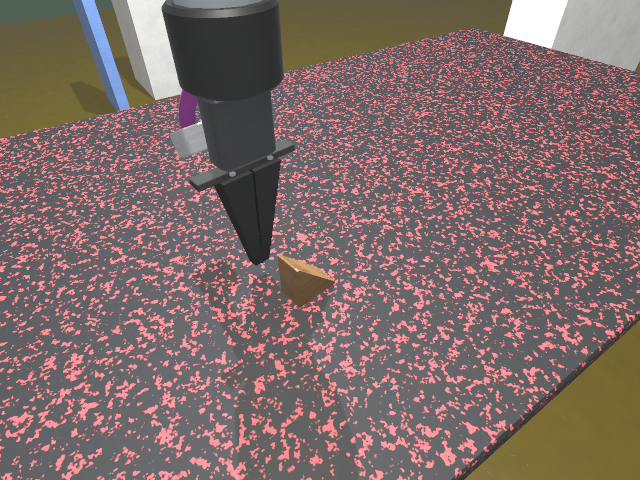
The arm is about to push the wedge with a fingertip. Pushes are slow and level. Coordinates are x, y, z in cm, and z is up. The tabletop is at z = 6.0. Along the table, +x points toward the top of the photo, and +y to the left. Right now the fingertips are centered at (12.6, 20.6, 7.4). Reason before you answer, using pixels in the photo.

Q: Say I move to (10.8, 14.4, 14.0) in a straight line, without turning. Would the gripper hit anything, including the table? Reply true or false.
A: Path of the gripper's tip: (259, 260) to (327, 216)
Height above the table: 1.4 cm to 8.0 cm
Nothing is in the way.
Answer: false
